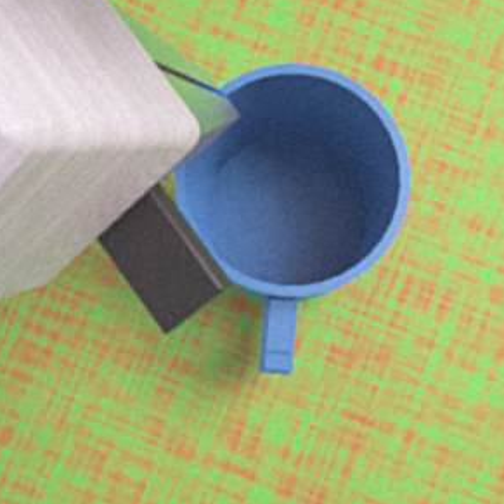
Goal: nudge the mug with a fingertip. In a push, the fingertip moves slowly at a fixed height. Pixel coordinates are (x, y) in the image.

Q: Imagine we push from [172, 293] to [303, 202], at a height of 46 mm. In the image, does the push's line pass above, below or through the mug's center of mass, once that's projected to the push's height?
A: Through it

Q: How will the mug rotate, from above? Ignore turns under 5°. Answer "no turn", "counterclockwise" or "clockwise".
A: no turn
